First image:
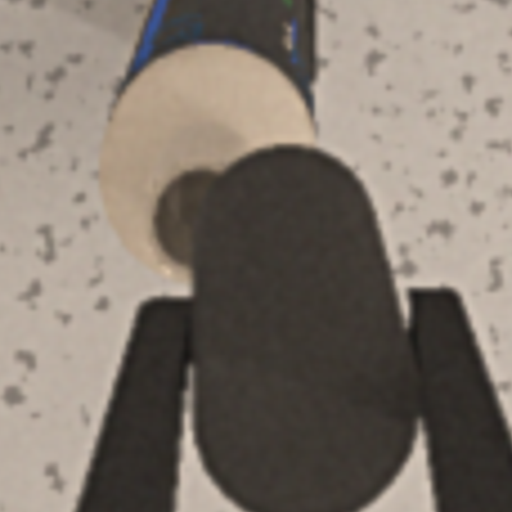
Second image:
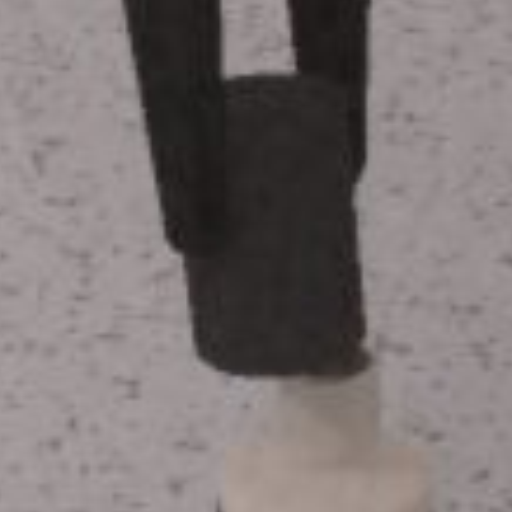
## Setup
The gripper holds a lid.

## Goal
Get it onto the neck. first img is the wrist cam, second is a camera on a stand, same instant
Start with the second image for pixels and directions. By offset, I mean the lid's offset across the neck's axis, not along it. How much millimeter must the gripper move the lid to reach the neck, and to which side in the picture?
4.7 mm to the right
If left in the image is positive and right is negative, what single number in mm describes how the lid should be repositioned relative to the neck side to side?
-4.7 mm
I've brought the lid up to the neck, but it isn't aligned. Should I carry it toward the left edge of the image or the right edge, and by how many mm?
The right edge, 4.7 mm
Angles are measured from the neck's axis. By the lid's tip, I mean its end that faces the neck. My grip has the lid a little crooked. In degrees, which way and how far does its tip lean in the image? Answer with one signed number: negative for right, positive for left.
-6°
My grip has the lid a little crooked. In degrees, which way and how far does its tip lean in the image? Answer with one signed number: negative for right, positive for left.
-6°
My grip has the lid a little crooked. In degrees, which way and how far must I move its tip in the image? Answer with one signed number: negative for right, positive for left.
6°
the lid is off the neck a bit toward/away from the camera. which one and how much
toward, 6.1 mm
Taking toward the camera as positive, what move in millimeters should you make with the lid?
-6.1 mm
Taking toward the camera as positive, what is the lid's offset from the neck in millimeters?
6.1 mm
